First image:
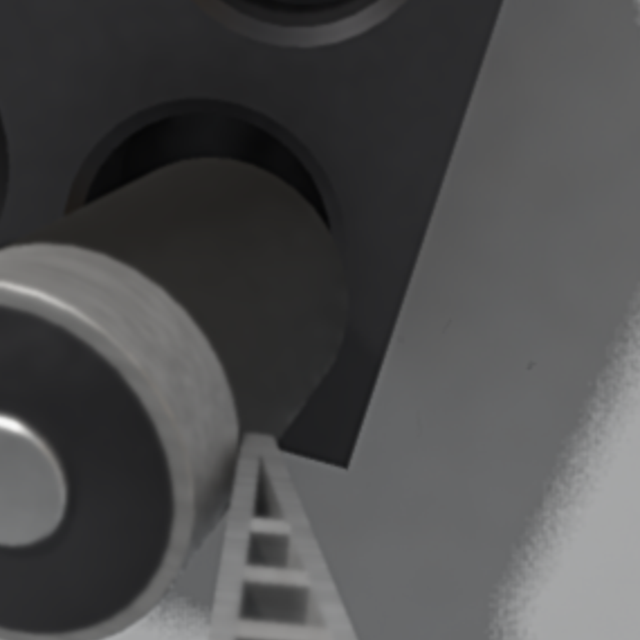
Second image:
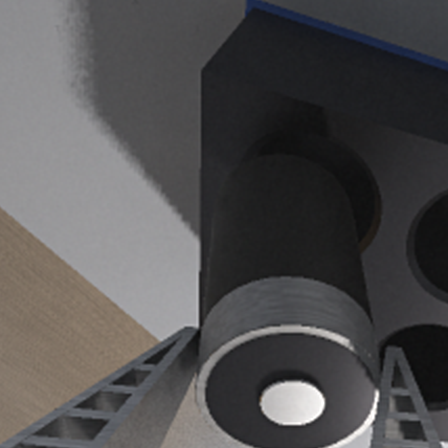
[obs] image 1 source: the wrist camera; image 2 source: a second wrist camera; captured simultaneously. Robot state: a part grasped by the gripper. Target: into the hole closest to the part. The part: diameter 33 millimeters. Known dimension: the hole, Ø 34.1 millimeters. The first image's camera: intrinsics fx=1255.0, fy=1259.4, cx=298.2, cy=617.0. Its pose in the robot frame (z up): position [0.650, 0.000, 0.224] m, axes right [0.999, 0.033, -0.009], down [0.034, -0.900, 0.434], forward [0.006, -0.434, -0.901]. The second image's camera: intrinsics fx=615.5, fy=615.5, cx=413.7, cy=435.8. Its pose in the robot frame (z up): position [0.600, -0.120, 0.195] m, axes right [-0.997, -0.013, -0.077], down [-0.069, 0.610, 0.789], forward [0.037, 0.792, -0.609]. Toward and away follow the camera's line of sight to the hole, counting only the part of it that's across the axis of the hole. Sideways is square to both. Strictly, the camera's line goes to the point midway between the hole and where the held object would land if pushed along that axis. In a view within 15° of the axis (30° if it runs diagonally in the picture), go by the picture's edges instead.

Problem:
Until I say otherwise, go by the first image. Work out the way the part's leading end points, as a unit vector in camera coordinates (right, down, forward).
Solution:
[0.24, -0.47, 0.85]
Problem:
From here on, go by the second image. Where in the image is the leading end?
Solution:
[285, 221]
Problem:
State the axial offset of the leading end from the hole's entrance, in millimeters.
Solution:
13.2
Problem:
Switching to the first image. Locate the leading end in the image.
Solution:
[220, 295]
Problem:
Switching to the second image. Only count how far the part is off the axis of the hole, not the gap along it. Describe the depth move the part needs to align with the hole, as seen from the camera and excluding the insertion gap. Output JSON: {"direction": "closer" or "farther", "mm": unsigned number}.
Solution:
{"direction": "farther", "mm": 0.6}
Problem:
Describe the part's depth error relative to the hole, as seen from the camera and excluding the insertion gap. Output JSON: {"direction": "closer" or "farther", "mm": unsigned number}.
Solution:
{"direction": "closer", "mm": 0.6}
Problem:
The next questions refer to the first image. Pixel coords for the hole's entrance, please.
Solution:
[204, 250]
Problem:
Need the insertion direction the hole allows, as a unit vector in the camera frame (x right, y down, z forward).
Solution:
[0.03, -0.50, 0.87]
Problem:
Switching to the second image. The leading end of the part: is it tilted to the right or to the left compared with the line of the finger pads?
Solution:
Left
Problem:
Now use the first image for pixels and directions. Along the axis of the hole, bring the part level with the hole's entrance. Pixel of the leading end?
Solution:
[228, 268]
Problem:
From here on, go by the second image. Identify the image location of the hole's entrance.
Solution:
[308, 204]
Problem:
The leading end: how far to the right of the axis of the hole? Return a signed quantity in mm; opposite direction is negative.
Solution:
-3.9
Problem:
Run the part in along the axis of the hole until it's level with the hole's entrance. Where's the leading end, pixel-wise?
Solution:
[295, 195]
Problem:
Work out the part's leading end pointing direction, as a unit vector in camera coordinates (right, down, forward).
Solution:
[-0.16, -0.74, 0.65]
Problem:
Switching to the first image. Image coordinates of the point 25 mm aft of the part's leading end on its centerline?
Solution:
[152, 354]
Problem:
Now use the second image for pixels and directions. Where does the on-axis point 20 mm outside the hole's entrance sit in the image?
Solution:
[294, 245]
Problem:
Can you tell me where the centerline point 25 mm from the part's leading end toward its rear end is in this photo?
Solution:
[287, 281]
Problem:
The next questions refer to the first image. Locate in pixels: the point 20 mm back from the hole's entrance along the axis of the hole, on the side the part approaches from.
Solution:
[188, 292]
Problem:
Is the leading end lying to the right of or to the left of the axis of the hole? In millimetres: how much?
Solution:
3.8 mm right
